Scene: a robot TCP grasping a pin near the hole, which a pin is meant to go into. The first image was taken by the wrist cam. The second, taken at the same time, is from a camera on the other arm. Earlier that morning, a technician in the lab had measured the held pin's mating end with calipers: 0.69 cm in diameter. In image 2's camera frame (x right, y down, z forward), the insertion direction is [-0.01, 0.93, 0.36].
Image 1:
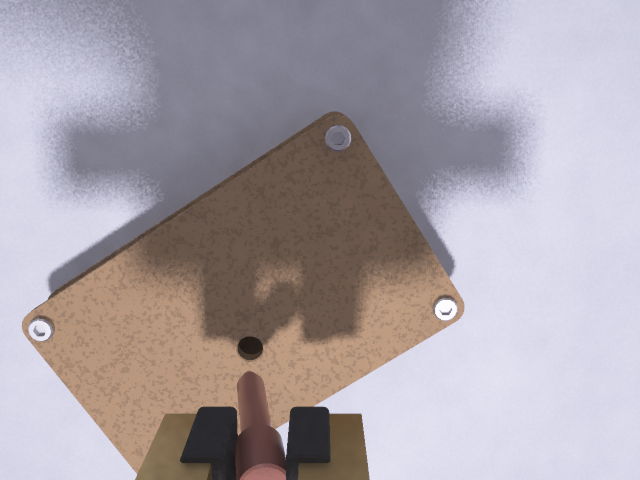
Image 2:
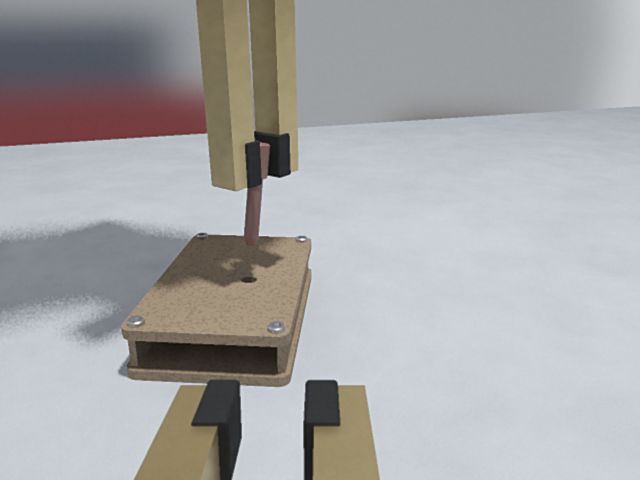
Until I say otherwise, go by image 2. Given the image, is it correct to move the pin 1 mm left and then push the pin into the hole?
Not yet. Swing the pin's tail end 6° left and 5° to the near side, pivoting on its leading end. Then make that move, and slide it straight in.
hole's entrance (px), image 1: (249, 348)
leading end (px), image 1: (249, 378)
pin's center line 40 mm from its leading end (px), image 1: (261, 469)
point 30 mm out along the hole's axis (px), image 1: (240, 399)
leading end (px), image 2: (250, 244)
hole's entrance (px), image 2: (248, 279)
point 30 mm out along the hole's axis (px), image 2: (246, 218)
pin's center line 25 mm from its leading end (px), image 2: (254, 191)
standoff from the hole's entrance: 17 mm
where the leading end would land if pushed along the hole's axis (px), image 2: (252, 279)
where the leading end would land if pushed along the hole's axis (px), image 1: (254, 351)
